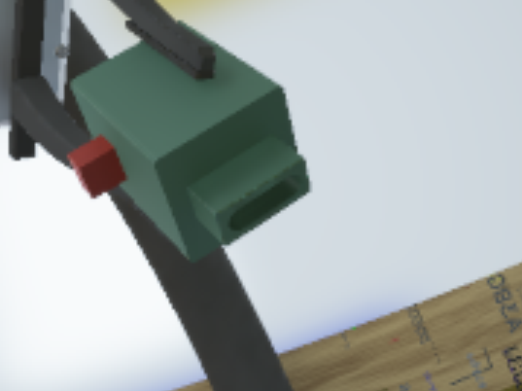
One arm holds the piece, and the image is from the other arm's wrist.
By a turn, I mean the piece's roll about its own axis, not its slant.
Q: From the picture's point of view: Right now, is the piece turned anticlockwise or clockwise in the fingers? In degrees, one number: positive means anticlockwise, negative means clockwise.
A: 25
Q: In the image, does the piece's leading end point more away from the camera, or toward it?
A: toward
